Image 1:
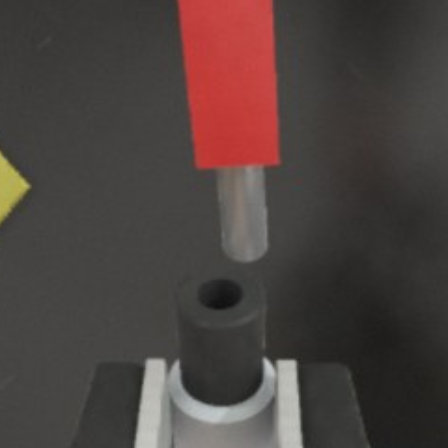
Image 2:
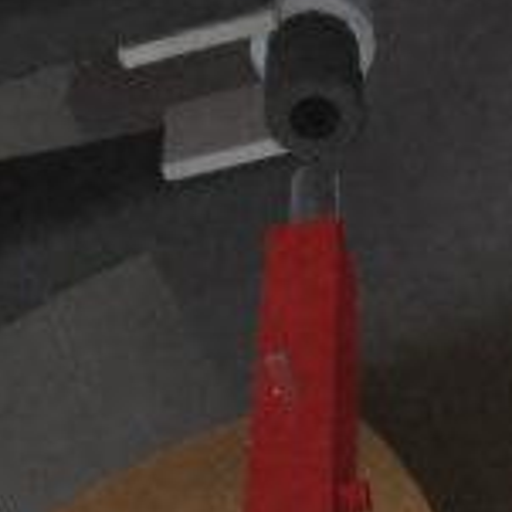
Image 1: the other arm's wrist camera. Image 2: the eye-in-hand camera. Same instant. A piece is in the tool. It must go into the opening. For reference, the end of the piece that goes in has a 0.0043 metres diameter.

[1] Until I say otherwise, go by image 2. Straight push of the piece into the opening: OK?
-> Not yet. Tilt the piece's back end 2.2° to the right and 3.1° away from the viewer, pivoting on its tip. Shift the piece 3 mm toward the viewer. Then slide it straight in.
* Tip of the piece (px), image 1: (245, 248)
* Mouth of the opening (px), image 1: (219, 293)
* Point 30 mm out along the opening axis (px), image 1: (213, 17)
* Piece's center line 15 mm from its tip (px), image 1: (235, 113)
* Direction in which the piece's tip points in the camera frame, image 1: [0.06, 0.80, 0.59]
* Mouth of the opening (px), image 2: (314, 118)
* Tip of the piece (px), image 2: (315, 182)
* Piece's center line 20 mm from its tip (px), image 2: (310, 316)
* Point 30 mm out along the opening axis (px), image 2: (321, 329)
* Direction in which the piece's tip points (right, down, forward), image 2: [0.04, -0.59, 0.81]
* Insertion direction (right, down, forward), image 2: [0.00, -0.63, 0.78]
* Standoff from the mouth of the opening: 7 mm
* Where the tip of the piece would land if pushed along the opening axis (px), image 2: (314, 142)
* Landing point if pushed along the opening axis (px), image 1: (245, 298)

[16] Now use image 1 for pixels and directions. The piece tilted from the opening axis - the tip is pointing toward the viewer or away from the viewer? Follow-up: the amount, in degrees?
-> 1.4° away

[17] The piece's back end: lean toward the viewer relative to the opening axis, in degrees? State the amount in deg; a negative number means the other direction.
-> 1.4
